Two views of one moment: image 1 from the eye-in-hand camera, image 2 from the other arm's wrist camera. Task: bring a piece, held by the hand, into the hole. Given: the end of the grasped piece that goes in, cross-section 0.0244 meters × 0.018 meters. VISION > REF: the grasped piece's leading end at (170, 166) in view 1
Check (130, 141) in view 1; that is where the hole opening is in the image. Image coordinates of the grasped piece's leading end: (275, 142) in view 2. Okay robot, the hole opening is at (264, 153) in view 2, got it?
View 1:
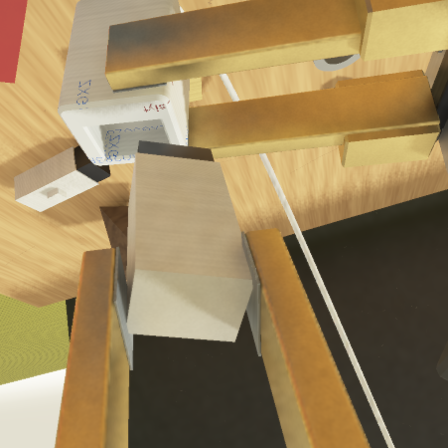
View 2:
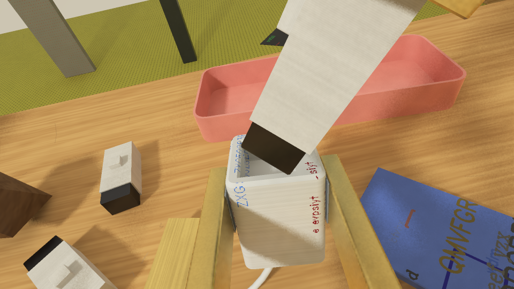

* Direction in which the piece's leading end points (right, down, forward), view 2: [-0.37, 0.68, 0.64]
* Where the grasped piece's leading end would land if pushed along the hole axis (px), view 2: (279, 176)
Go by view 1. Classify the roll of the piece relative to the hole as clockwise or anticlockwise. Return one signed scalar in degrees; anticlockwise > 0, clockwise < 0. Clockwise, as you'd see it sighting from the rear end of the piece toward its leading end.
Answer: -22
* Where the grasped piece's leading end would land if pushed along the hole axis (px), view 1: (172, 129)
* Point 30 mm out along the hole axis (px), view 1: (123, 212)
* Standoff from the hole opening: 15.7 mm
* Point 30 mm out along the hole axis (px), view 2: (255, 88)
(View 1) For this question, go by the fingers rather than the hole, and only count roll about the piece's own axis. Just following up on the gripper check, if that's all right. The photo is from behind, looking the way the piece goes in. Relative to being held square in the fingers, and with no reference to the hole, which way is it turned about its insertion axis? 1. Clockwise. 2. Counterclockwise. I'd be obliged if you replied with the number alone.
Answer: 1
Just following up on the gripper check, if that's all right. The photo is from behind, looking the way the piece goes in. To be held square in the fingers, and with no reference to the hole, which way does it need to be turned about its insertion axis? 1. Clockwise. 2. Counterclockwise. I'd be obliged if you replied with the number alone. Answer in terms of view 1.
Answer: 2
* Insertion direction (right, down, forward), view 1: [0.06, -0.90, 0.43]
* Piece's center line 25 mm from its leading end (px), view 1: (175, 205)
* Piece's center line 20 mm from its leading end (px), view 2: (302, 97)
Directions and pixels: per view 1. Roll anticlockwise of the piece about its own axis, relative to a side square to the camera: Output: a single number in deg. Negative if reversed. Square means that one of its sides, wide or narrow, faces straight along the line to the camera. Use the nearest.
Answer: -15
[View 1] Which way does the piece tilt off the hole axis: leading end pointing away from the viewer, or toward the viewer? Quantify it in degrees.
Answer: 31° away
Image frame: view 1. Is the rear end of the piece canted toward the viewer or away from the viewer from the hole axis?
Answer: Toward
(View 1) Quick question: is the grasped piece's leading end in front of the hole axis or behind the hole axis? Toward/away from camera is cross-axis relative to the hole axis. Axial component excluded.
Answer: In front
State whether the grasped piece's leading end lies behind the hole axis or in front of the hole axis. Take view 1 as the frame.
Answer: In front
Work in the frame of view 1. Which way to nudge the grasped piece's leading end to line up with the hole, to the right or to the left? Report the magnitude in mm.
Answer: 15.1 mm left
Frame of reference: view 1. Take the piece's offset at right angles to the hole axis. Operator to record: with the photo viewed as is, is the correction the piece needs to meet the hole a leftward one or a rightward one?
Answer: Leftward
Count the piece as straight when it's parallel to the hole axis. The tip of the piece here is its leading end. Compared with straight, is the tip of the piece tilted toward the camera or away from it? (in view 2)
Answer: The tip is tilted 14° away from the camera.
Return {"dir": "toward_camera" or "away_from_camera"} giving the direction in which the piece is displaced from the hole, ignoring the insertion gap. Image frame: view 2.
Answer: {"dir": "toward_camera"}
